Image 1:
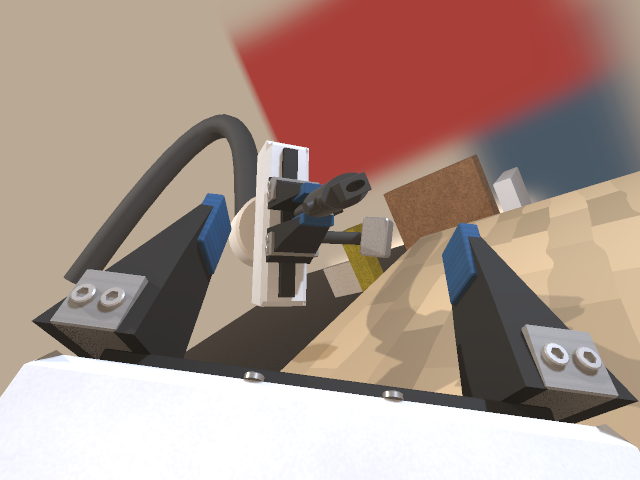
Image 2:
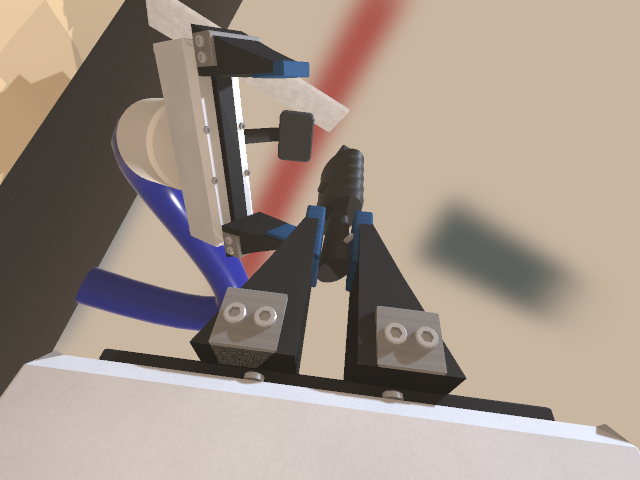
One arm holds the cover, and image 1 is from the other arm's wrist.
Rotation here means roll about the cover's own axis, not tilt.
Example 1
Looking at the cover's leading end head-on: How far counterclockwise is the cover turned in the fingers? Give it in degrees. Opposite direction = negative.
27
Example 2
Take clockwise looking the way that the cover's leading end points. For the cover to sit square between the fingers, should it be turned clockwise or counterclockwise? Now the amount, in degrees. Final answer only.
Counterclockwise, 27 deg
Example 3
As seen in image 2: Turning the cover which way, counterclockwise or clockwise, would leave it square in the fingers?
Counterclockwise
